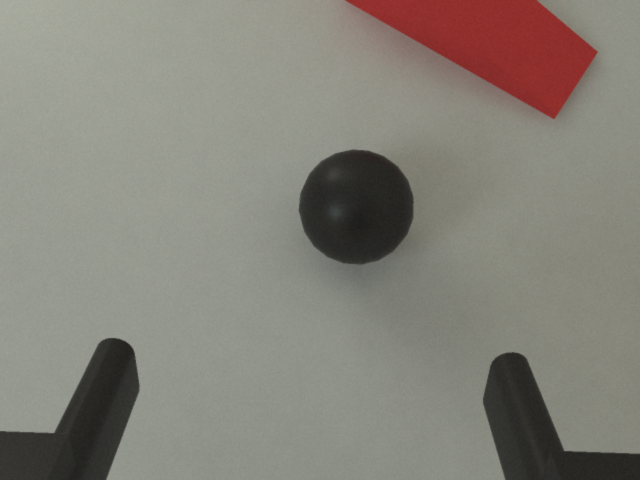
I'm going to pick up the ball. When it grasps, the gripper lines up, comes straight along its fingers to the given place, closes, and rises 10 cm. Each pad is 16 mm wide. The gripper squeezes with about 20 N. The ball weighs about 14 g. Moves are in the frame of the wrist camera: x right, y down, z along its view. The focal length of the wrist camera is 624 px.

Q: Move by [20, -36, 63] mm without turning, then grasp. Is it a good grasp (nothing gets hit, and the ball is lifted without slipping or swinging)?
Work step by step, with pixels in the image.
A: Open fingertips: [264, 204] and [493, 212]
Their height above the table: 21 mm
Way in: clear.
The fingers overlap it by 14 mm from their tips.
Width at the pads: 32 mm
Once gripped, the pads press on it about 25° from head-on.
Weight: about 14 g
Center of mass: [356, 207]
The pads can hold that.
Answer: Yes

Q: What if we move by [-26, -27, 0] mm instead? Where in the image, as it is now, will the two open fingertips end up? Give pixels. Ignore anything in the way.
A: [12, 231] and [357, 244]
